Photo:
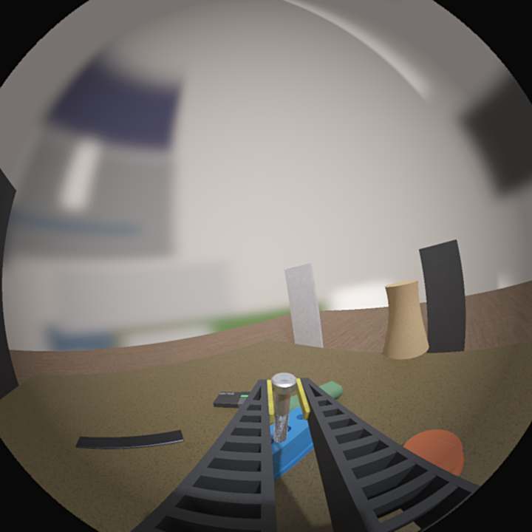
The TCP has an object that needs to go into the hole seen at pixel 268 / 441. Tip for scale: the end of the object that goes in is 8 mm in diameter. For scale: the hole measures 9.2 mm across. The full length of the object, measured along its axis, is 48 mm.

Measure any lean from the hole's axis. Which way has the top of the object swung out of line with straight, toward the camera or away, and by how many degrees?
Toward the camera, 8°
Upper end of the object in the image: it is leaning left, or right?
right
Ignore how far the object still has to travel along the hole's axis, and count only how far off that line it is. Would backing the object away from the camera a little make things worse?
No
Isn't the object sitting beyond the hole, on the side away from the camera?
No
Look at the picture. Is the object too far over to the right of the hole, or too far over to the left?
right
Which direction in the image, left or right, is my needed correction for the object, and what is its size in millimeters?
Left, 8.0 mm
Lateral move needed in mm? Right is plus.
-8.0 mm
